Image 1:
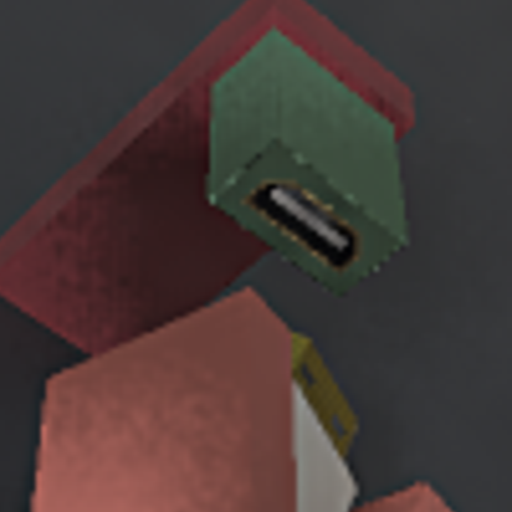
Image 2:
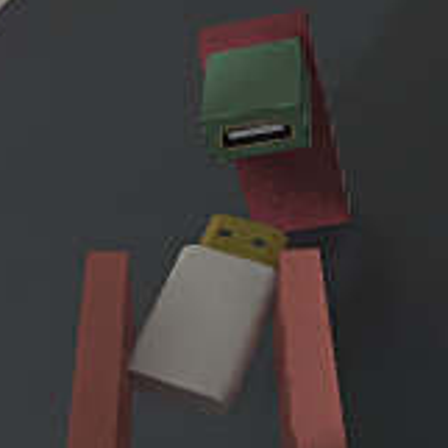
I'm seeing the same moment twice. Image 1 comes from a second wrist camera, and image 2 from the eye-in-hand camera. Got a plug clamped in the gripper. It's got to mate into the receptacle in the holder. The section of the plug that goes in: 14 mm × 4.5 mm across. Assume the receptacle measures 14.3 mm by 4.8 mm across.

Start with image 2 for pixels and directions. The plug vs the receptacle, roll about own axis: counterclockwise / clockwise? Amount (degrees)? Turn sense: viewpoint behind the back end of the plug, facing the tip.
clockwise, 15°

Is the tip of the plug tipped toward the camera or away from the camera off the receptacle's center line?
toward

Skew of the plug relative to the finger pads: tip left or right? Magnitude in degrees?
right, 22°

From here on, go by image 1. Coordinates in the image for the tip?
x=315, y=385

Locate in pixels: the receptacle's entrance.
x=309, y=222

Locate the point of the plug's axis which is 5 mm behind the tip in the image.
x=301, y=412

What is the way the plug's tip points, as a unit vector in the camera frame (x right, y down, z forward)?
[0.29, -0.37, 0.88]

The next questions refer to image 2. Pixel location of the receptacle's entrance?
x=256, y=133

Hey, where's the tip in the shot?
x=250, y=227

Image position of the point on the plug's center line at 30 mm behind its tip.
x=185, y=369

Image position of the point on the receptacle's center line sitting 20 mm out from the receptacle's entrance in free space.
x=252, y=198

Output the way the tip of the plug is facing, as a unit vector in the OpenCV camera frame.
[0.36, -0.68, 0.64]

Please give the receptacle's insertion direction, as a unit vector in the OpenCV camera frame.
[0.07, -0.58, 0.81]

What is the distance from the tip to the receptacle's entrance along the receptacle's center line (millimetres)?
27.7 mm

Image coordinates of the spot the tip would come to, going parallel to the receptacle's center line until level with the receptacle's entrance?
x=255, y=133

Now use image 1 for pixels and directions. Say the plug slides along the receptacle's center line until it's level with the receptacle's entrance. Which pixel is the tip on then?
x=308, y=222
